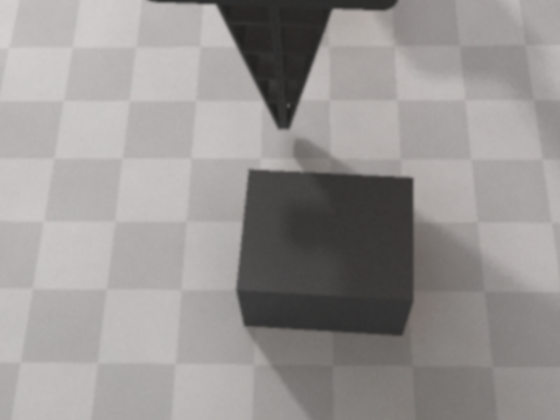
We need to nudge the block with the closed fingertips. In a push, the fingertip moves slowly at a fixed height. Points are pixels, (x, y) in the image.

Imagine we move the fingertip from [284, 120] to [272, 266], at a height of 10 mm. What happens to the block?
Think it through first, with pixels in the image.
In the image, it goes mostly down.
The center of mass is at [326, 253]. Projected to the push's height, it's at [326, 264].
The push's line passes left of the center of mass.
Pushing down, left of the center of mass, turns it counterclockwise.
Answer: It slides, and turns counterclockwise by about 35° (seen from above).
